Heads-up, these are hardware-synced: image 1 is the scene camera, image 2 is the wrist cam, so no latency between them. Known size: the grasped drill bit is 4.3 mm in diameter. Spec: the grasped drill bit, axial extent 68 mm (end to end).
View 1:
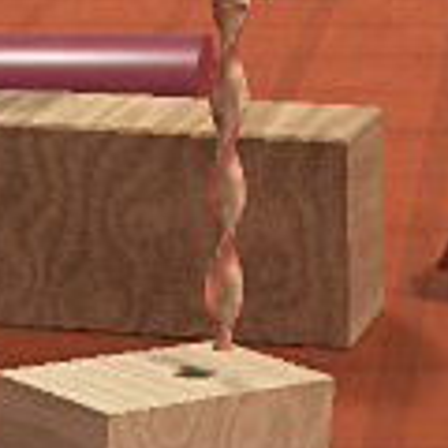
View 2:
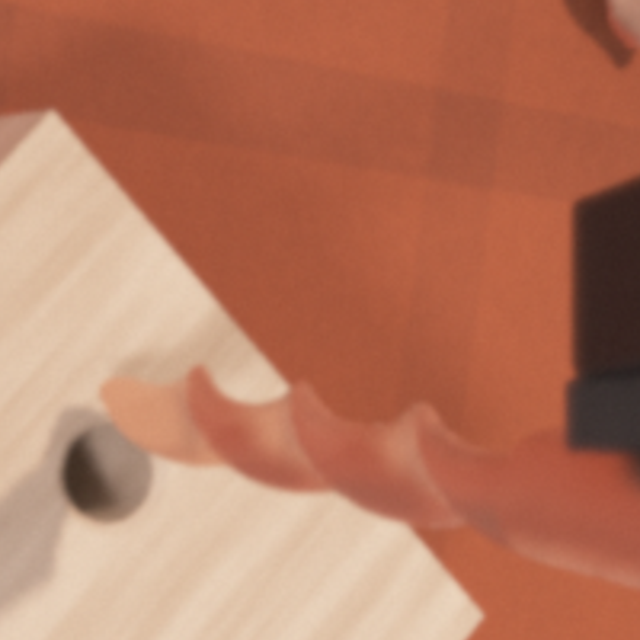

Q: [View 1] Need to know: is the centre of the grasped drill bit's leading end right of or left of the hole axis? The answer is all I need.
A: Right

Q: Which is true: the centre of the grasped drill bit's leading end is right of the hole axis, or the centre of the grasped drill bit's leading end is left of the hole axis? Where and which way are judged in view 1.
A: Right

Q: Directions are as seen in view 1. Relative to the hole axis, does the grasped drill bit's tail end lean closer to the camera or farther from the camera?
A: Farther

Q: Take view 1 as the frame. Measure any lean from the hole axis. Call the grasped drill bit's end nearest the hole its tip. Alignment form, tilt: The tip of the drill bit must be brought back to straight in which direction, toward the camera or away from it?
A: The tip must be brought back 9.2° away from the camera.

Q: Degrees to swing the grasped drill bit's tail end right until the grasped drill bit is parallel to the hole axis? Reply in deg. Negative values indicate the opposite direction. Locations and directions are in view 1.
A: 3.1

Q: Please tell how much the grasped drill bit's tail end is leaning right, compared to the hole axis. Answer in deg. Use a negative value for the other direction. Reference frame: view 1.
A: -3.1

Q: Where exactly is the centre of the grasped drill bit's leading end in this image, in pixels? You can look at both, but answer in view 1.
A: (222, 350)

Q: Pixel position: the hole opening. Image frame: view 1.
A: (192, 372)

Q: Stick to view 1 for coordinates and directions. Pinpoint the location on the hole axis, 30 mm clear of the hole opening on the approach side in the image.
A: (212, 101)

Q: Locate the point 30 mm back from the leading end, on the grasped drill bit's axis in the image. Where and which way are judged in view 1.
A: (228, 75)

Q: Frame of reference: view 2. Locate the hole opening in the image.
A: (113, 473)

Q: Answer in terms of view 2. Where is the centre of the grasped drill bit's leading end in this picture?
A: (143, 403)

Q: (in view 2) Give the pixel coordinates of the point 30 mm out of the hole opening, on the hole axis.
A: (521, 504)

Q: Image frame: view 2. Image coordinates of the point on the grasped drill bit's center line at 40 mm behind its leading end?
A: (591, 503)

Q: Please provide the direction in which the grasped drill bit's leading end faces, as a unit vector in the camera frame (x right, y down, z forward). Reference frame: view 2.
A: [-0.47, -0.13, 0.87]

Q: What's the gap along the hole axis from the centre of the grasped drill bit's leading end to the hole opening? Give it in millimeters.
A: 2.8 mm

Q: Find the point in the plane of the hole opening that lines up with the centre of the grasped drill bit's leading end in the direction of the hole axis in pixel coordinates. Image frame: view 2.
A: (112, 402)

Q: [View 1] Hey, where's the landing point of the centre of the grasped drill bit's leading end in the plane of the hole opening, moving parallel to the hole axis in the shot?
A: (220, 374)
